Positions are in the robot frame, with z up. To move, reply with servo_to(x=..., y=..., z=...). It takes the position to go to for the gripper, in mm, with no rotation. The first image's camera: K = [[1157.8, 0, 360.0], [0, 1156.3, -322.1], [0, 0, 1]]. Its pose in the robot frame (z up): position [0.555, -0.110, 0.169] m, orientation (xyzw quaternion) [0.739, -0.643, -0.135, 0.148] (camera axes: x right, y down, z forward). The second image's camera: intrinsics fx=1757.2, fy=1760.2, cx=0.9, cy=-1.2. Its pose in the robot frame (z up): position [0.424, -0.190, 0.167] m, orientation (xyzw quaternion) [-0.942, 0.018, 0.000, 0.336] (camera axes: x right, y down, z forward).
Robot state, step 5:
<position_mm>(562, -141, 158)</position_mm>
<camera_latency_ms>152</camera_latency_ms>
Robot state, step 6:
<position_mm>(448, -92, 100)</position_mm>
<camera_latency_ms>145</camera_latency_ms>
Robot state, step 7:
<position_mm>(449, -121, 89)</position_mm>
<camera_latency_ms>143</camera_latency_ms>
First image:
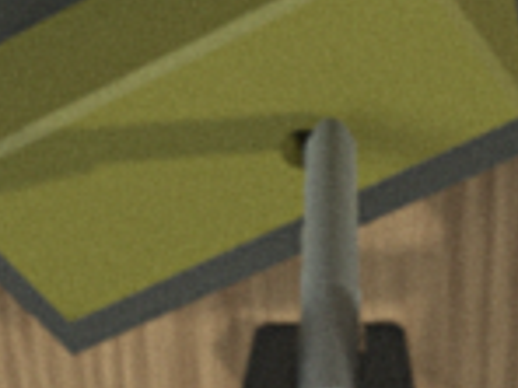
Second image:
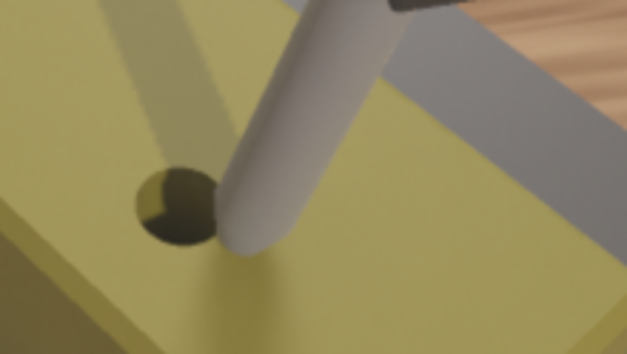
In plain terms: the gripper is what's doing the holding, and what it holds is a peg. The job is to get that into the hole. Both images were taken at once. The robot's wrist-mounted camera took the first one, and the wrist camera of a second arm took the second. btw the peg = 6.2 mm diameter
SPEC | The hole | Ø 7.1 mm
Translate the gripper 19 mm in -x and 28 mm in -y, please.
servo_to(x=430, y=-149, z=89)

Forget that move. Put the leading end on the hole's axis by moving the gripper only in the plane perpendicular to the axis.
servo_to(x=445, y=-118, z=89)

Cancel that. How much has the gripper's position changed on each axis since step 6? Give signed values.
(1, -29, -11)
